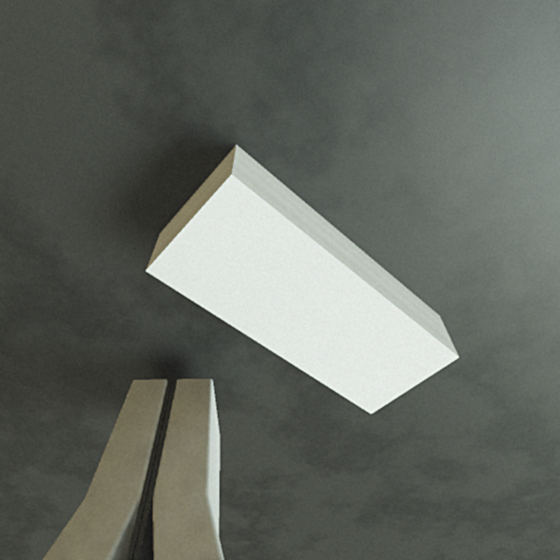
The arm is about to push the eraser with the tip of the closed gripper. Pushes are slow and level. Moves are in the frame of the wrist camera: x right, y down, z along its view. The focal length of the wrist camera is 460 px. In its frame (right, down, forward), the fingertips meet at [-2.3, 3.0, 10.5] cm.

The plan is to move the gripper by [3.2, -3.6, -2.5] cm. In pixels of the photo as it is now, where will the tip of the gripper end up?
[328, 243]

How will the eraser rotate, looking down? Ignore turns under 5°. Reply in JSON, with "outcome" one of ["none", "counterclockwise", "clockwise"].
{"outcome": "clockwise"}
